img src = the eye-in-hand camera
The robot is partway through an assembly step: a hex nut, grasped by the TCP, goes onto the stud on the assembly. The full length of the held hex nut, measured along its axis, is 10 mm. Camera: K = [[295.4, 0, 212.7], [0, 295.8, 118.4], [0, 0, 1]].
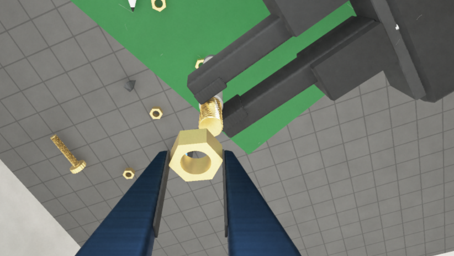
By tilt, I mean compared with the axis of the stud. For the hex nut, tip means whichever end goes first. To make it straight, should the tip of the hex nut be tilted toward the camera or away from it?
The tip should be tilted 5° away from the camera.
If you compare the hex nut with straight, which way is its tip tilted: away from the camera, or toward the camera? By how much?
Toward the camera, 5 degrees
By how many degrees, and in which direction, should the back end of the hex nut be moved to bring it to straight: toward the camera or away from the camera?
5°, toward the camera
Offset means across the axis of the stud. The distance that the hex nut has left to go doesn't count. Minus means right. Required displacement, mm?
-6.0 mm
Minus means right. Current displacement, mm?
6.0 mm
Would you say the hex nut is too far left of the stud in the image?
Yes
